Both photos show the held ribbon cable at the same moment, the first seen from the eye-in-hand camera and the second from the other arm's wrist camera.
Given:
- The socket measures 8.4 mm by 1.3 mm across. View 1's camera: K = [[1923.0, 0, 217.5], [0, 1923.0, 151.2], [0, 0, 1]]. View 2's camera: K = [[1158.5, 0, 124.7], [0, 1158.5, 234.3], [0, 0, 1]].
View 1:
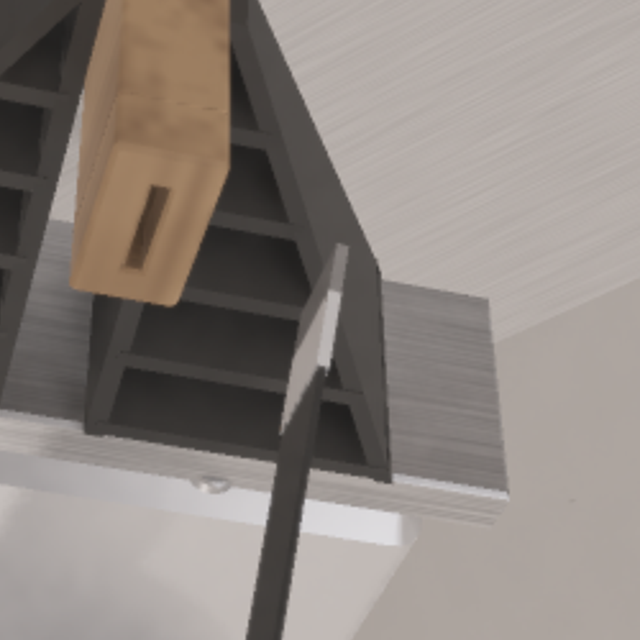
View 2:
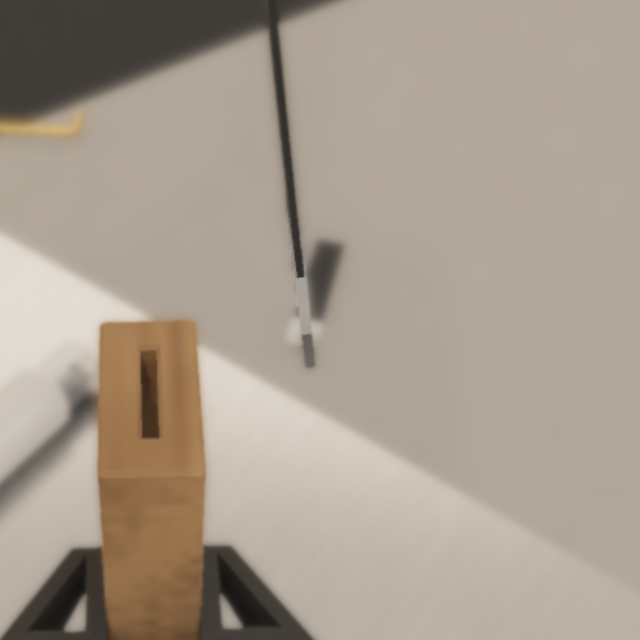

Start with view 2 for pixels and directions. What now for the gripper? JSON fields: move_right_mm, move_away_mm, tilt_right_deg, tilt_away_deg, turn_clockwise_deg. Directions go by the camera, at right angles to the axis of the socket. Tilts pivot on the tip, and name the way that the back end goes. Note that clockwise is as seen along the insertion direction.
{"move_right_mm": -11.1, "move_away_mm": -3.9, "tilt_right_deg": 8, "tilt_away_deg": 4, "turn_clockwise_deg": 0}
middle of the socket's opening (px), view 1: [146, 231]
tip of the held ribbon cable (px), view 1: [324, 281]
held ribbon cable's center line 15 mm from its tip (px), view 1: [292, 467]
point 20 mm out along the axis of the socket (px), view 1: [136, 477]
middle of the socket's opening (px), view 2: [149, 390]
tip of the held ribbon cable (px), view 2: [304, 325]
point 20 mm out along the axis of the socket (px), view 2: [146, 188]
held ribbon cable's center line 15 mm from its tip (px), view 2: [289, 181]
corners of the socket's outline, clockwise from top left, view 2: [139, 348], [156, 347], [159, 436], [141, 436]
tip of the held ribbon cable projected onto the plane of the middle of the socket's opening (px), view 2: [300, 360]
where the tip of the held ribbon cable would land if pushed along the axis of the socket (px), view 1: [322, 236]

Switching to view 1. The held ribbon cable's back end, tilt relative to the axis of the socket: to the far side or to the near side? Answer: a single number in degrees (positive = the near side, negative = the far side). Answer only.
-1

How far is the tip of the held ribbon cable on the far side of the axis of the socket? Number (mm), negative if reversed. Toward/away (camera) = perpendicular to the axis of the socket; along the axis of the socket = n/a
0.5

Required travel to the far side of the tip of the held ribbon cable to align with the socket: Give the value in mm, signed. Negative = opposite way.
-0.5
